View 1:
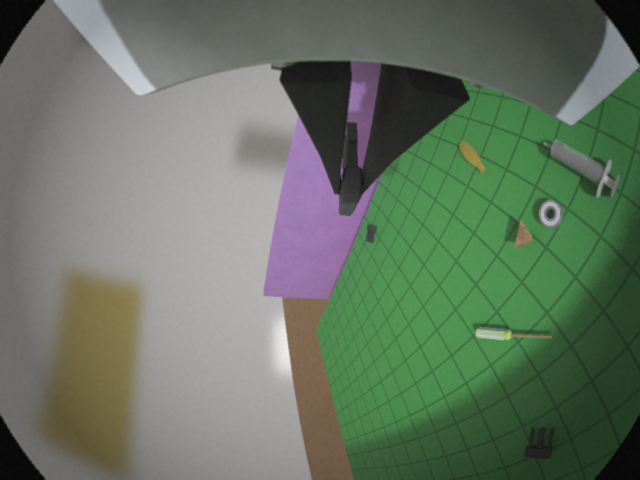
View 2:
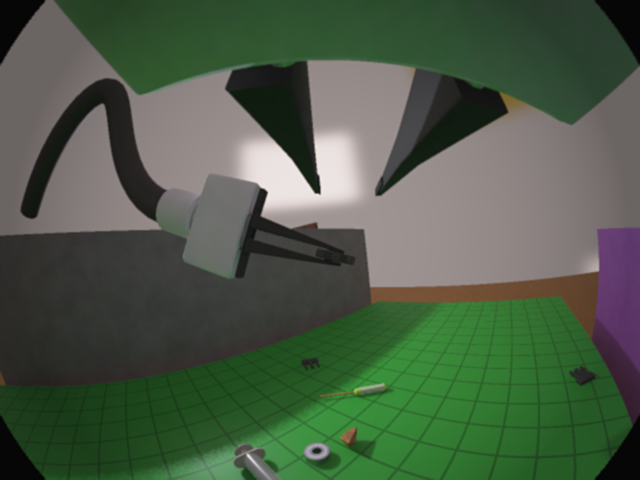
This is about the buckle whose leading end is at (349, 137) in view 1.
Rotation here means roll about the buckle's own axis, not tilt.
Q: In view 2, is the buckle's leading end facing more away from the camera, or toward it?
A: Toward
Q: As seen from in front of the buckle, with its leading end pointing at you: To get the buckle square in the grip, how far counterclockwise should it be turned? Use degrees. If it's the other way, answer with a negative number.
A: -2
